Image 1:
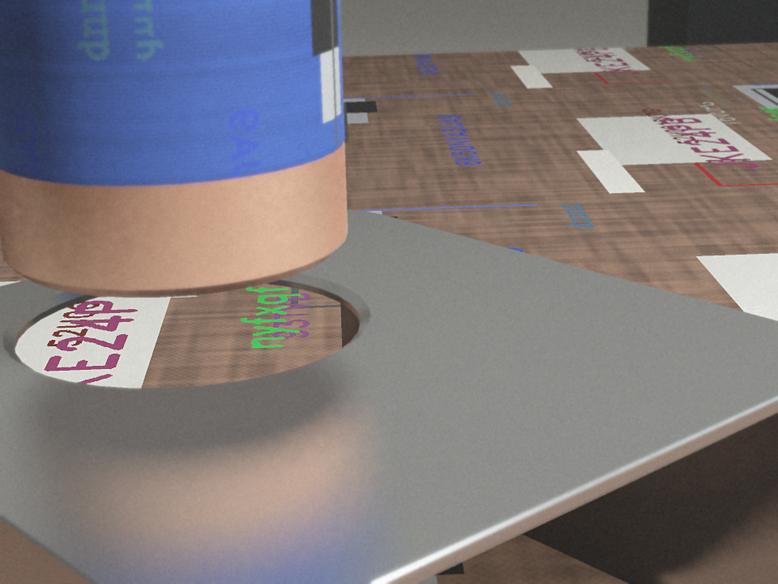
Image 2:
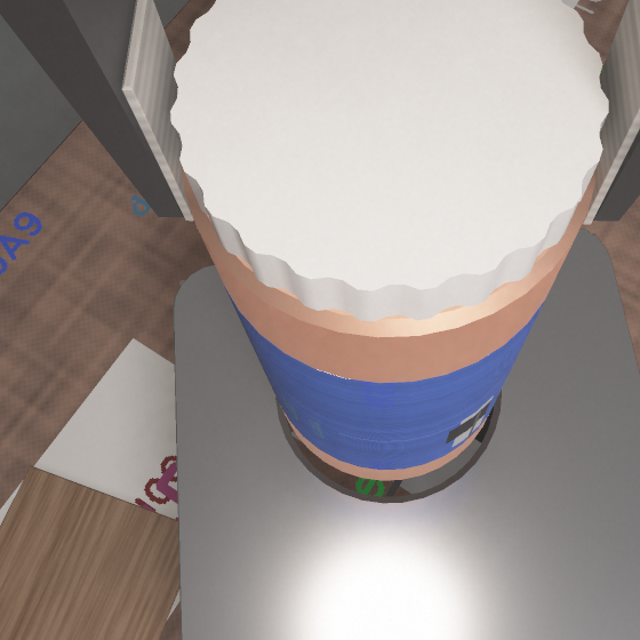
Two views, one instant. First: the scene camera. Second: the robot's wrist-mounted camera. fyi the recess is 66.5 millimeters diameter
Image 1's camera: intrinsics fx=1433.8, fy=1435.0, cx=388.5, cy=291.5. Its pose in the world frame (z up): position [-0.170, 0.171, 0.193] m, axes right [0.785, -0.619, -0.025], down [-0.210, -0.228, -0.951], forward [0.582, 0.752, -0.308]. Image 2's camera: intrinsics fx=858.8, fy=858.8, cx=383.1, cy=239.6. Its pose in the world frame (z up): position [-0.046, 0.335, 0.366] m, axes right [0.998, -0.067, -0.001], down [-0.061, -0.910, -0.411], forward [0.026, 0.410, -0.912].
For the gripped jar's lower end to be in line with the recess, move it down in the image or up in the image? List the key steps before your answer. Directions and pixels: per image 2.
Lower end at (386, 369), recess at (388, 386)
Gap along the axis ≈ 14.5 mm
Pushed straight in, it lands at (386, 381)
Its miss has a component of 4.2 px up in the image
Scale that way ≈ 3.14 px/mm
Offset = 4.2 / 3.14 = 1.3 mm
Answer: Down
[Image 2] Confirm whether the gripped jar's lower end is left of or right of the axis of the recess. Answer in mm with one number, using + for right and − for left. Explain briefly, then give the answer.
Lower end at (386, 369), recess at (388, 386)
Gap along the axis ≈ 14.5 mm
Pushed straight in, it lands at (386, 381)
Its miss has a component of 1.9 px left
Scale that way ≈ 3.21 px/mm
Offset = 1.9 / 3.21 = 0.6 mm
Answer: -0.6
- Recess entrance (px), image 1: (189, 320)
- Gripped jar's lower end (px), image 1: (178, 247)
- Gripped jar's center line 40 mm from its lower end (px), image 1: (162, 37)
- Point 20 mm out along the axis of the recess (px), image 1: (182, 220)
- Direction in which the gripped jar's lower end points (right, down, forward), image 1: [0.03, 0.95, 0.31]
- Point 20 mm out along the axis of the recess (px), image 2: (388, 368)
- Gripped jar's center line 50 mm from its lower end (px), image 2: (387, 313)
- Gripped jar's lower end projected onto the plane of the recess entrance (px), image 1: (183, 319)
